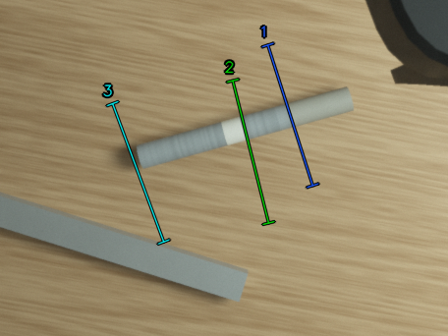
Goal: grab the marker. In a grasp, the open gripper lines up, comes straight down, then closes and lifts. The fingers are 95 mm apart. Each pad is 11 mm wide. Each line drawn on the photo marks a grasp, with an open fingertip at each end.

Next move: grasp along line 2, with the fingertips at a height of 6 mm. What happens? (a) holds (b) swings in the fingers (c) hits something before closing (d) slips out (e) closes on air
a
